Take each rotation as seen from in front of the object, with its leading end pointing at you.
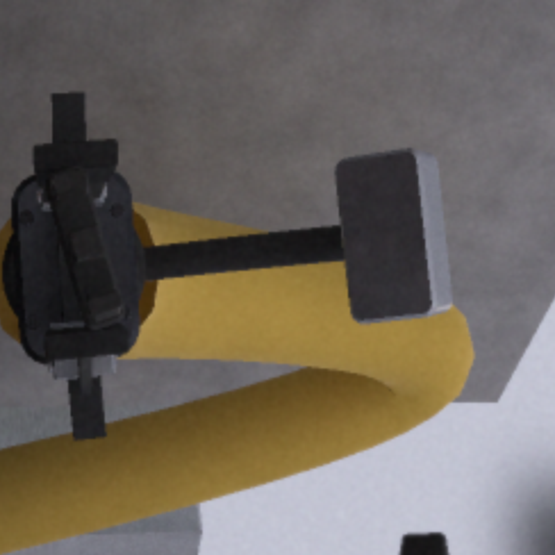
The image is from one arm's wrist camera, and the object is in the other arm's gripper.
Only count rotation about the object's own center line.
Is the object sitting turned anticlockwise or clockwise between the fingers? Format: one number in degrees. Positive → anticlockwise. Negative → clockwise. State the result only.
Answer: 13
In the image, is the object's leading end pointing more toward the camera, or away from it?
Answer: Toward
